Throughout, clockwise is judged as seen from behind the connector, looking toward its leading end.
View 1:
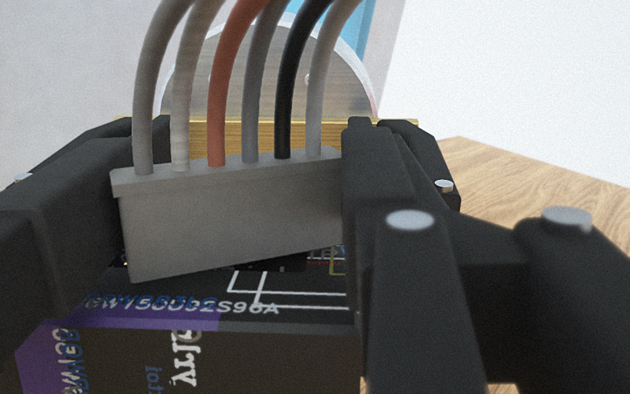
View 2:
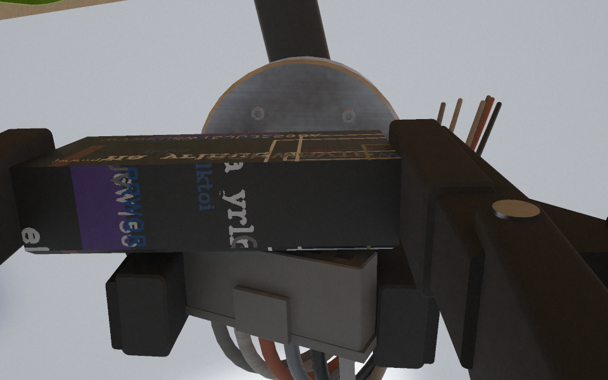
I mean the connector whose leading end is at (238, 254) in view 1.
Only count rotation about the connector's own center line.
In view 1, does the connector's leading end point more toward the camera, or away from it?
away
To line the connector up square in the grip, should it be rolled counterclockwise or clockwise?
clockwise
